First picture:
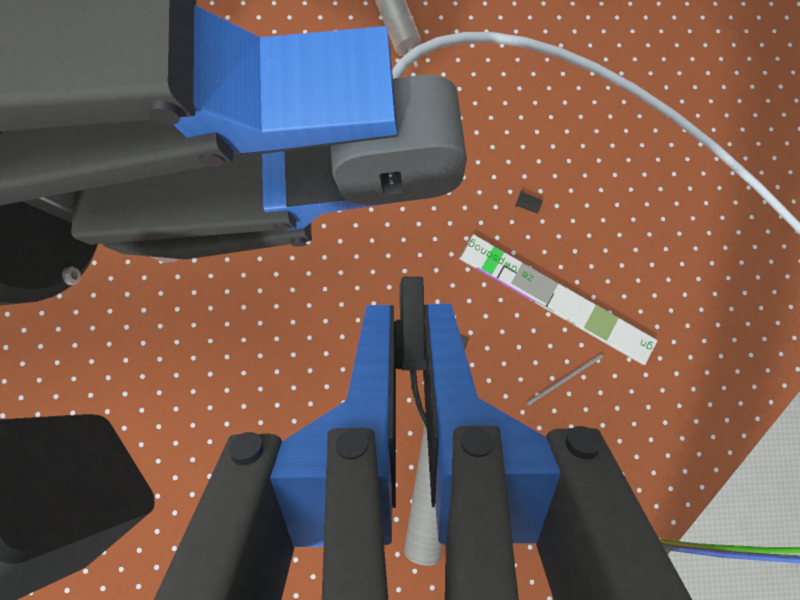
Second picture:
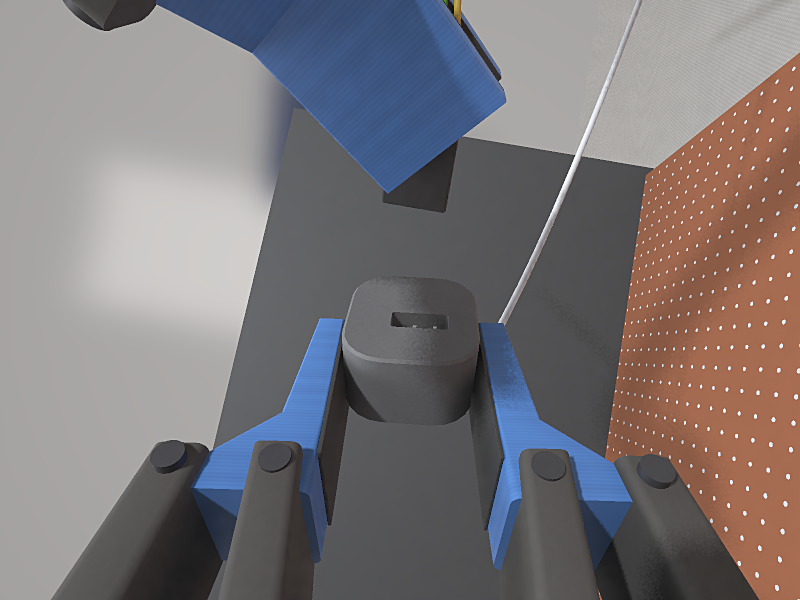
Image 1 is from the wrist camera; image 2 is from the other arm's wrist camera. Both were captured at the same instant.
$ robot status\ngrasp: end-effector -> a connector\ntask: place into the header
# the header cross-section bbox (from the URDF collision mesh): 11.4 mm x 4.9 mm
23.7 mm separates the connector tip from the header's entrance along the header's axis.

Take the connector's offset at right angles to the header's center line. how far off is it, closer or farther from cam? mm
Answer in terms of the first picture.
closer, 2 mm
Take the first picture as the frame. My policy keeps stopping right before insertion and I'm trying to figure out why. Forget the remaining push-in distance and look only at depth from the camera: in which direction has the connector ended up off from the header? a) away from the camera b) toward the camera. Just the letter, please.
b
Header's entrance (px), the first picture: (391, 183)
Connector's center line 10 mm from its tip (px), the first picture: (411, 326)
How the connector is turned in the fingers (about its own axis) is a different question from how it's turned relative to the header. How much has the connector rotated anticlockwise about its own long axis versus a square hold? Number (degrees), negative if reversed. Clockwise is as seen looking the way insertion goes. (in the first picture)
-3
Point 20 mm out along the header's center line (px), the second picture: (424, 227)
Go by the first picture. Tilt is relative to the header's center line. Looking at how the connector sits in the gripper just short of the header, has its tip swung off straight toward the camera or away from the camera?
Its tip has swung 5° toward the camera.
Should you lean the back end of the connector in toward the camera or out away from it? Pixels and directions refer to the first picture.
toward
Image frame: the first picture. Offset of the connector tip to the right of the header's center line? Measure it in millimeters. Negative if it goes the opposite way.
+2
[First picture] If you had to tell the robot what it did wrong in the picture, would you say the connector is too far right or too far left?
I'd say it's too far right.
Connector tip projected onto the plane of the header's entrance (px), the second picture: (410, 314)
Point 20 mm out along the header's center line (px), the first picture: (400, 267)
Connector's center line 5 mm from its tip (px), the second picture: (418, 175)
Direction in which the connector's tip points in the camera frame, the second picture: [-0.10, 0.77, 0.63]
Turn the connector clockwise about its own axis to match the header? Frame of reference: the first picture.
No
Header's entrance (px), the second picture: (419, 320)
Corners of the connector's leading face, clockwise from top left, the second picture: (386, 191), (447, 202), (445, 214), (380, 203)
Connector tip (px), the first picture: (410, 280)
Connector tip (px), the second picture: (414, 202)
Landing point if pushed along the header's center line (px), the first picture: (399, 179)
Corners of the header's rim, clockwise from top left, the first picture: (378, 173), (400, 170), (403, 192), (383, 195)
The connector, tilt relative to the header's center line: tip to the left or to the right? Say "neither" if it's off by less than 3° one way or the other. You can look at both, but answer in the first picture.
Right
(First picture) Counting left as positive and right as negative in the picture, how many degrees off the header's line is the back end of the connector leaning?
5°
